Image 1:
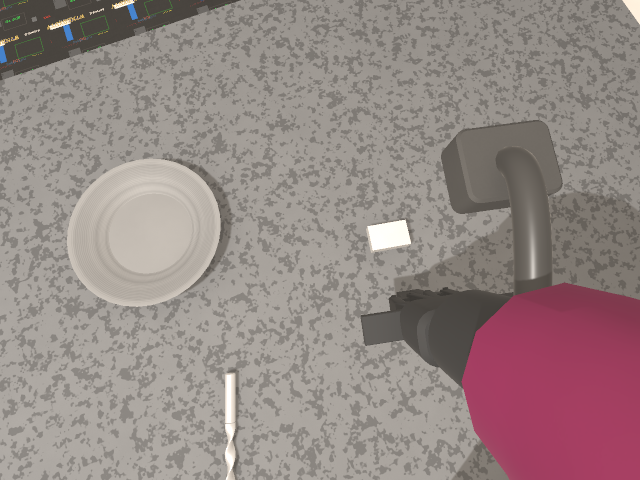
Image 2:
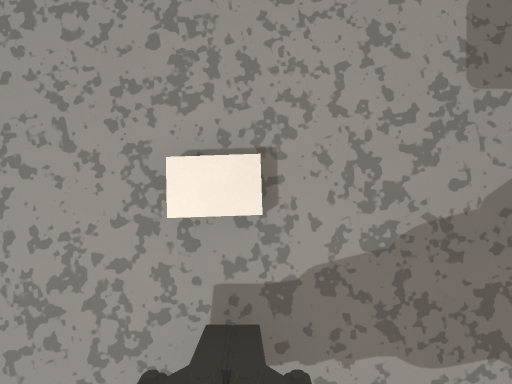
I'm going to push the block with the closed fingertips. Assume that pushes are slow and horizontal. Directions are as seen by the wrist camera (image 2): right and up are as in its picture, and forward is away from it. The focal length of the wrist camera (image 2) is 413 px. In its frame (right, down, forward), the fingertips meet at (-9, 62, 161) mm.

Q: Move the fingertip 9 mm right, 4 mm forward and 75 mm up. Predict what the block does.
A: It slides, and turns counterclockwise by about 60° (seen from above).
